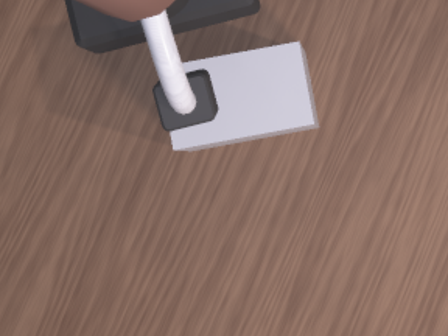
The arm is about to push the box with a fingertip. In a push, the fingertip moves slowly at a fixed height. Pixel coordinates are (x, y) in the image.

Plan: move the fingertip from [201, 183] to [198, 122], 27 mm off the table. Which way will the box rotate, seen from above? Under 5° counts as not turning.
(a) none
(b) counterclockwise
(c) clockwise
c
